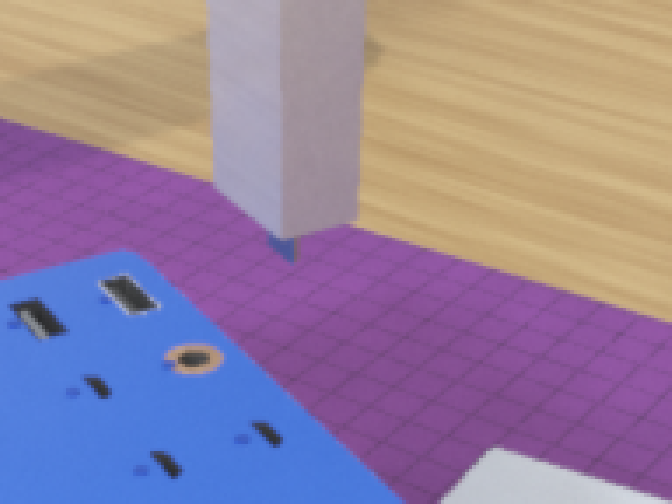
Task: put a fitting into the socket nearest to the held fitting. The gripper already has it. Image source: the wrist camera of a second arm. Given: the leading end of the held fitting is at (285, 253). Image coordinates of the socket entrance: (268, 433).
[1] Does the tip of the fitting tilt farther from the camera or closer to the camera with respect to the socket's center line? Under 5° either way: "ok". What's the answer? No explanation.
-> ok
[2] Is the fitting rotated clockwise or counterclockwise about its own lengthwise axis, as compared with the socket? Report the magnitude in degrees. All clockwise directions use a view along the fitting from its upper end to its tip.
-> Can't tell exactly from this view: somewhere between 24° clockwise and 7° counterclockwise. A closer look or another angle would help.
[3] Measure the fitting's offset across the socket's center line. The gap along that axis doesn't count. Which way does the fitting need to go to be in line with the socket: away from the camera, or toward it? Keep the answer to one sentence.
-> It needs to go away from the camera.
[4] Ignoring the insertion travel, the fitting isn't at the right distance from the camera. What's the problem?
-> It's too close to the camera.
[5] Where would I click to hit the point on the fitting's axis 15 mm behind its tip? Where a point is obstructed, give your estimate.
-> (284, 124)
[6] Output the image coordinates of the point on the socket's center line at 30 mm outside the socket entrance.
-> (265, 212)
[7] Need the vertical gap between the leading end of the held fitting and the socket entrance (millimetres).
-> 26
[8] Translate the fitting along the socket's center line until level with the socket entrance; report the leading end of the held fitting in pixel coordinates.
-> (285, 440)
